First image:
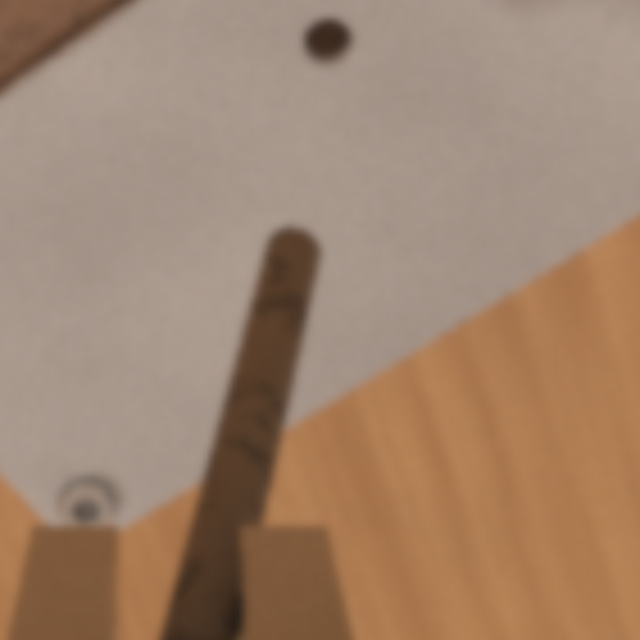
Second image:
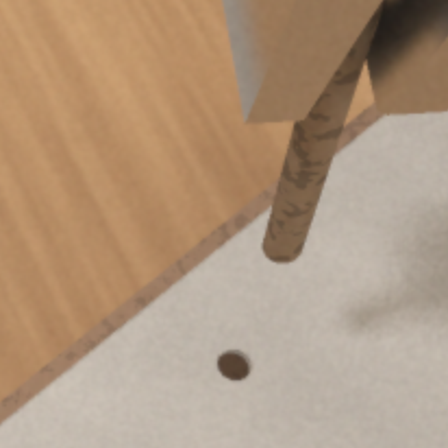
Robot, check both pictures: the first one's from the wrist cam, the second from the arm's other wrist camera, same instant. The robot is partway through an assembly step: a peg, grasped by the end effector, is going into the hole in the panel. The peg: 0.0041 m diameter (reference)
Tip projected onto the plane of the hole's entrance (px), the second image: [194, 367]
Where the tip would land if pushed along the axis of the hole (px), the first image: [268, 44]
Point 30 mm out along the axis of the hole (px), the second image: [313, 266]
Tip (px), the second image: [282, 246]
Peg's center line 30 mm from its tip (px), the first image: [230, 511]
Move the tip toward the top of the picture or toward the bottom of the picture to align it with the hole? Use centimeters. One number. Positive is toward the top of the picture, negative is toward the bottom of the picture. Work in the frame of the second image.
0.04
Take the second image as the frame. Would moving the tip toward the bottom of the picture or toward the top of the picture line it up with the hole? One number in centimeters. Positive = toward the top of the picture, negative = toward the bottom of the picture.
0.04
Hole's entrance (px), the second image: [235, 364]
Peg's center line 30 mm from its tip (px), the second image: [327, 95]
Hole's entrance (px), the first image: [328, 42]
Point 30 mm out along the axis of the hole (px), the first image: [359, 207]
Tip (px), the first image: [293, 251]
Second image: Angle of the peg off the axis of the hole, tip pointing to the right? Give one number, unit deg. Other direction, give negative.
11
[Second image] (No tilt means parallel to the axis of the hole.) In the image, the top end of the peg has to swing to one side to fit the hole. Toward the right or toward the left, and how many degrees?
Toward the right, 11°
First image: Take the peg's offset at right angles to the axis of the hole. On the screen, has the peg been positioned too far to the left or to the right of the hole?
It has been positioned too far to the left.
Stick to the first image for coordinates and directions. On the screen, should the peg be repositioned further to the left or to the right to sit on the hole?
It should be repositioned further to the right.
